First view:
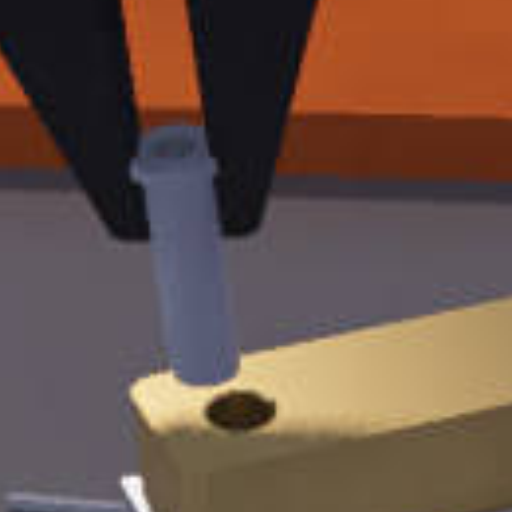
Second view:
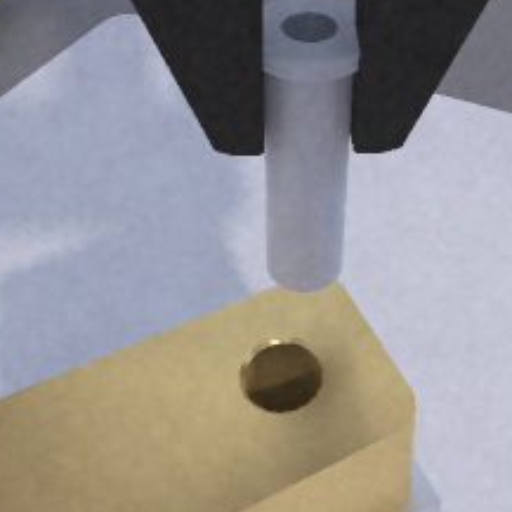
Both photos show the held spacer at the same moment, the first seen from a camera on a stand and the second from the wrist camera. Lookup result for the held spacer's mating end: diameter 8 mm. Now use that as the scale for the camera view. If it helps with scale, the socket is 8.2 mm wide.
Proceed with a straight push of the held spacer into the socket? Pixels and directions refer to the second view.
Not yet. Tilt the held spacer's top 3 degrees to the left, pivoting on its leading end. Move the held spacer 3 mm to the left and 6 mm toward the viewer. Then slide it straight in.
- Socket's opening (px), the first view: (240, 410)
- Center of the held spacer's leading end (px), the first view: (206, 369)
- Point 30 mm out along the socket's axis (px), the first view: (223, 187)
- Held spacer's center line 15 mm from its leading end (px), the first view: (189, 257)
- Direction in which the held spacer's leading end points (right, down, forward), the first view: [0.03, 0.74, 0.67]
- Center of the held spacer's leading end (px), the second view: (304, 262)
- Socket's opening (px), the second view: (282, 373)
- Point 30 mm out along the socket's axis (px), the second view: (262, 152)
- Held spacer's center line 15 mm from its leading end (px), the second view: (307, 151)
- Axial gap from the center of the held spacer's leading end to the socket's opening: 10 mm
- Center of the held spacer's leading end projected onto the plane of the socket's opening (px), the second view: (308, 322)
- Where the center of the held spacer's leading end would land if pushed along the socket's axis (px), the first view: (212, 438)
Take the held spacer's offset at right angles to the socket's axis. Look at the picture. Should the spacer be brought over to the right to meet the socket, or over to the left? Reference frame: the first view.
right
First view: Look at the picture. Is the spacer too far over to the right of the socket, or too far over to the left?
left
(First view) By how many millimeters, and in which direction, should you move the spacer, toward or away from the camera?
6 mm away from the camera
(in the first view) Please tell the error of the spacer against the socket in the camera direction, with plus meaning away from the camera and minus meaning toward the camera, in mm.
-6 mm
